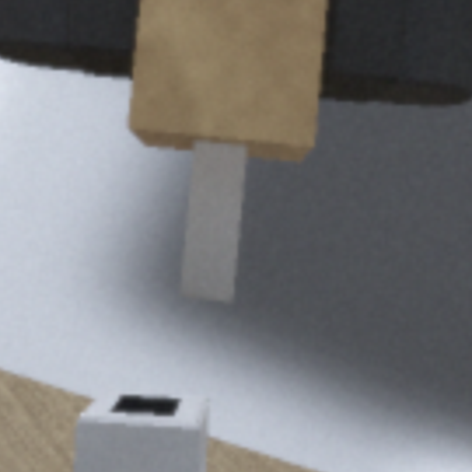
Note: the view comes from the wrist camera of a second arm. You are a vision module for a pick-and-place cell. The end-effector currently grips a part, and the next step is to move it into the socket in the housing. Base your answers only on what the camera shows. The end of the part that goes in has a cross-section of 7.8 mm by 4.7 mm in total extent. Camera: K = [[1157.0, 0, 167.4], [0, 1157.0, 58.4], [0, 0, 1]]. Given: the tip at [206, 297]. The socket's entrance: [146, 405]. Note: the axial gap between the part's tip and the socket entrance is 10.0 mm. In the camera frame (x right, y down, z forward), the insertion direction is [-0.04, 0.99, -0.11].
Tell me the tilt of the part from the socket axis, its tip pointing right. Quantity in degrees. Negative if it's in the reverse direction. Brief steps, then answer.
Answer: Tip at [206, 297]
20 mm back along its center line: [227, 80]
If it were straight, that would be at [215, 78]
The difference has a component of 12.7 px right
At about 10.74 px/mm, that's 12.7 / 10.74 = 1.2 mm
Its tail end leans asin(1.2 / 20) = 3° that way, so its tip points left
Final answer: -3

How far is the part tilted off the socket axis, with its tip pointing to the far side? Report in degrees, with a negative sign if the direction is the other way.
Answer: -2

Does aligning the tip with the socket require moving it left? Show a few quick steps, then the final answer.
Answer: Tip at [206, 297], socket at [146, 405]
Gap along the axis ≈ 10.0 mm
Pushed straight in, it lands at [202, 410]
Its miss has a component of 55.9 px right
Scale that way ≈ 11.04 px/mm
Offset = 55.9 / 11.04 = 5.1 mm
Final answer: yes

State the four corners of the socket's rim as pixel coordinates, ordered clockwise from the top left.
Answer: [121, 394], [181, 398], [174, 416], [108, 412]

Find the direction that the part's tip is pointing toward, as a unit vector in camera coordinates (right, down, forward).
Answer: [-0.10, 0.98, -0.14]

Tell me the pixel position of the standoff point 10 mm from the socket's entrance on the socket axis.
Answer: [151, 293]

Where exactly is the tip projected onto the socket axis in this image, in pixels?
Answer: [151, 293]
